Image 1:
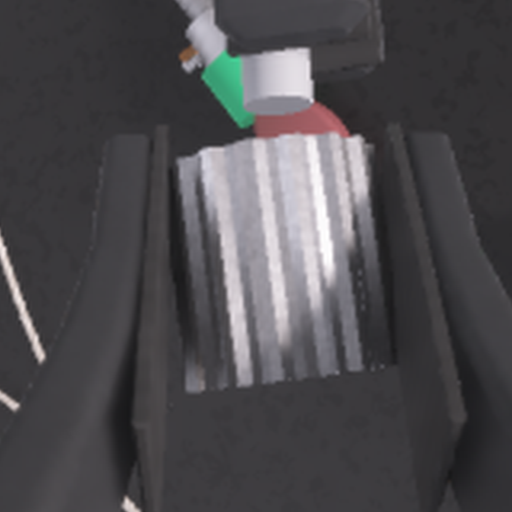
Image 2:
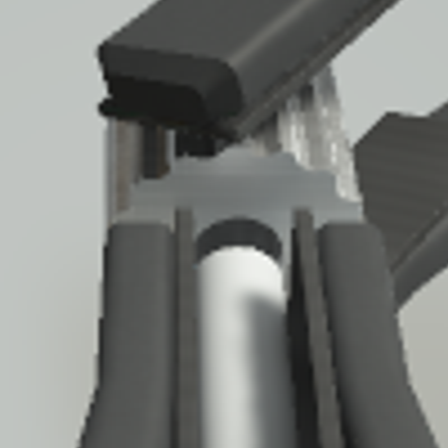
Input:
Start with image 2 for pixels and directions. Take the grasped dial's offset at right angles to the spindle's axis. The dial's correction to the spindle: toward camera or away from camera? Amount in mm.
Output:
Toward camera, 1.5 mm.
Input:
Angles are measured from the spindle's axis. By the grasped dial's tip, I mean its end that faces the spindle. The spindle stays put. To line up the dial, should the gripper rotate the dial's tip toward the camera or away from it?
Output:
Rotate the tip 4° toward the camera.
